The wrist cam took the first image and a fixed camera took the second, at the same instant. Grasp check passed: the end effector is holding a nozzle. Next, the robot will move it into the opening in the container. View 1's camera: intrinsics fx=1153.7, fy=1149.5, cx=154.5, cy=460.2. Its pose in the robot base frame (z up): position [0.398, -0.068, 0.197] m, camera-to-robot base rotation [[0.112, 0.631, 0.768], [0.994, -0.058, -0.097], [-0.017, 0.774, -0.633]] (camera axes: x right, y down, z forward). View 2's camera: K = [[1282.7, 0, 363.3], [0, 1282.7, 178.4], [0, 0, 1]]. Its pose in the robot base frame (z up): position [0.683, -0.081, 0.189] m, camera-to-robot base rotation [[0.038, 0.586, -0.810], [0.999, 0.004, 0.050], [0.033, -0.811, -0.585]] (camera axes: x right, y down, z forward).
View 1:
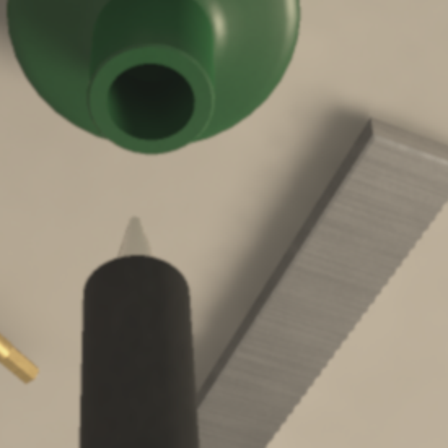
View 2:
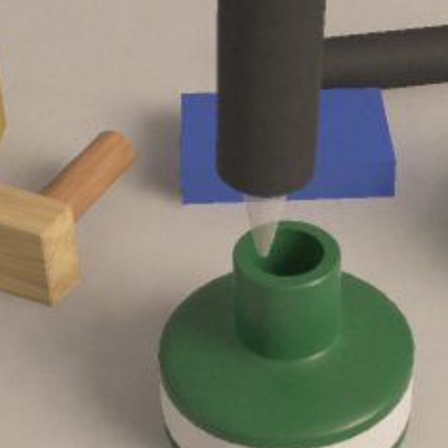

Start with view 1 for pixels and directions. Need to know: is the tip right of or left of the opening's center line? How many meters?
Left, 0.0018 m

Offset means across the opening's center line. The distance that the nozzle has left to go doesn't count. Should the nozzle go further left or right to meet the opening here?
right

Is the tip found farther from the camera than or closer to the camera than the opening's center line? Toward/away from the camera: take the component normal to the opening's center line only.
Farther

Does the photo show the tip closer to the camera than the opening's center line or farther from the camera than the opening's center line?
Farther

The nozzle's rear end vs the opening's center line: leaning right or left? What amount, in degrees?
Right, 2 degrees

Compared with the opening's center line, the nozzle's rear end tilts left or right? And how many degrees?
Right, 2 degrees

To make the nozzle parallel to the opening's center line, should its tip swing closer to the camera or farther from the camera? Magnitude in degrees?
Closer, 1 degree

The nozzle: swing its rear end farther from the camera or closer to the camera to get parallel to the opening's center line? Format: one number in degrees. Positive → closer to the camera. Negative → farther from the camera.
-1
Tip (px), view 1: [135, 221]
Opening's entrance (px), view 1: [150, 103]
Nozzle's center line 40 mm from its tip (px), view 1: [138, 405]
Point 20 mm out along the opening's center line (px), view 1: [148, 182]
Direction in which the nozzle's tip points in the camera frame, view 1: [-0.02, -0.77, 0.64]
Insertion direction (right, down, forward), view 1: [0.02, -0.77, 0.63]
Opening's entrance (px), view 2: [286, 252]
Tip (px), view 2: [262, 252]
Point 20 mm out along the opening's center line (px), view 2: [286, 162]
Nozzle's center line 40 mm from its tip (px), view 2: [270, 46]
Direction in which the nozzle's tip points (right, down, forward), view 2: [-0.07, 0.81, 0.58]
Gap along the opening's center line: 0.0112 m
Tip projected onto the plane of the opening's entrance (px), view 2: [263, 302]
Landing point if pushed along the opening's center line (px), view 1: [136, 177]
